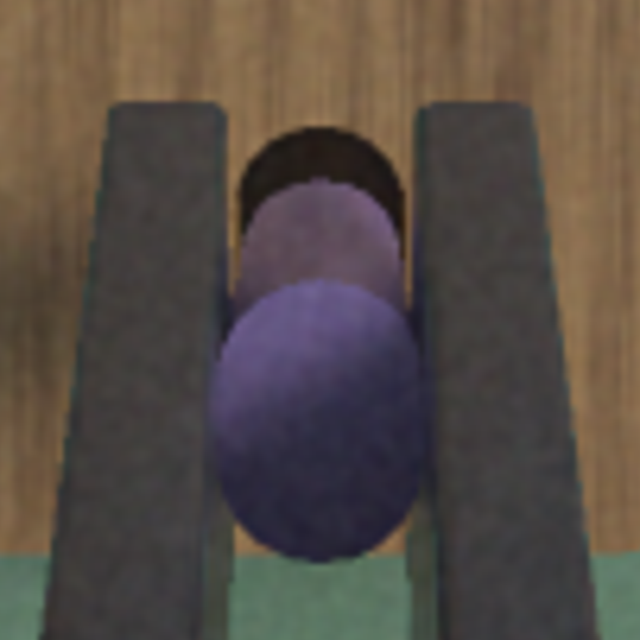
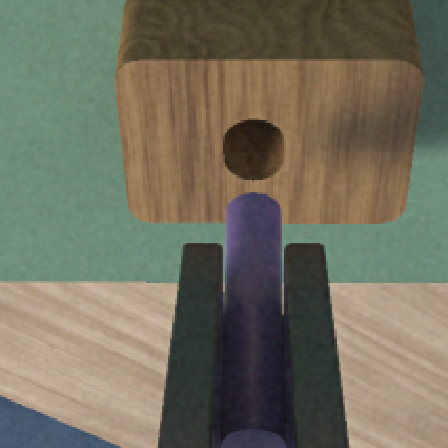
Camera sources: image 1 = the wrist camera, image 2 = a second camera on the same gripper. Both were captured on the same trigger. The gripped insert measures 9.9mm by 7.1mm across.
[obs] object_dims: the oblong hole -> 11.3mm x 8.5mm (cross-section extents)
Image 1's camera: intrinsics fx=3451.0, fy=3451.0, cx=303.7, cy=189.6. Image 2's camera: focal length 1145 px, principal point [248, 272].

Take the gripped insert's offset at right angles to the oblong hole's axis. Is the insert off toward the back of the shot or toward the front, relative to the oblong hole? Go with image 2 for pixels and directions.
Toward the front
